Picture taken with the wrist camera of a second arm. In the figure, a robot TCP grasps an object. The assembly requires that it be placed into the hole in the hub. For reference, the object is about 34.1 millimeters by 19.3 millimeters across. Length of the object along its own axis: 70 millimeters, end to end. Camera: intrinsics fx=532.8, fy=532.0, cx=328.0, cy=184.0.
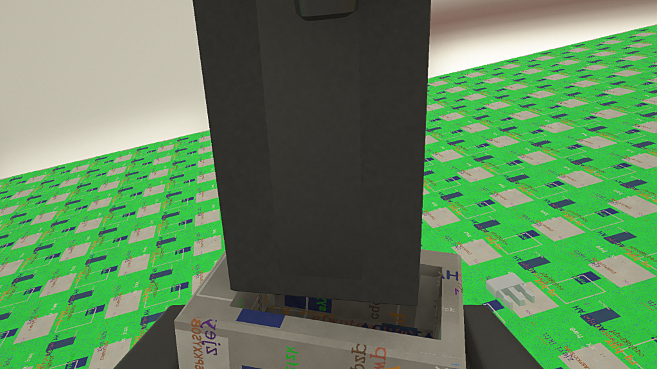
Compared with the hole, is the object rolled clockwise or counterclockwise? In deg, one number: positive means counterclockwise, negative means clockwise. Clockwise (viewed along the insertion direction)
1

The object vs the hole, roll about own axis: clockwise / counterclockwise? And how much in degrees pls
counterclockwise, 1°

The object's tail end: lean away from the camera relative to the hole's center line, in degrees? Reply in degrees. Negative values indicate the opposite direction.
1

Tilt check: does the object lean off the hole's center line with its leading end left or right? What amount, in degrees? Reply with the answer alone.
right, 4°

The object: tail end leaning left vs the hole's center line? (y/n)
yes

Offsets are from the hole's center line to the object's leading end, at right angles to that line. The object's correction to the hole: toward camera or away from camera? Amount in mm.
Toward camera, 2.8 mm.

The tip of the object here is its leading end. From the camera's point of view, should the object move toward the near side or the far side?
Toward the near side.

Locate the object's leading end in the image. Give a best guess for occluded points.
(330, 270)

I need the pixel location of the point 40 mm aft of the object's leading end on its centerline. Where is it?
(322, 65)

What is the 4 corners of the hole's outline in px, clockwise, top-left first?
(267, 242), (442, 266), (441, 340), (229, 306)

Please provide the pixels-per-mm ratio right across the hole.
5.2

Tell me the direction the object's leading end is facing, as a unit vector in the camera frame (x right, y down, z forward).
[0.03, 0.91, 0.41]

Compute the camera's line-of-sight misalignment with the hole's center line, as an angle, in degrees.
55°

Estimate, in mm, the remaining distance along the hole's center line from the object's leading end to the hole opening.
1.3 mm

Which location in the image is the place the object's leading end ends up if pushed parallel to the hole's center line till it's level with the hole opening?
(330, 276)
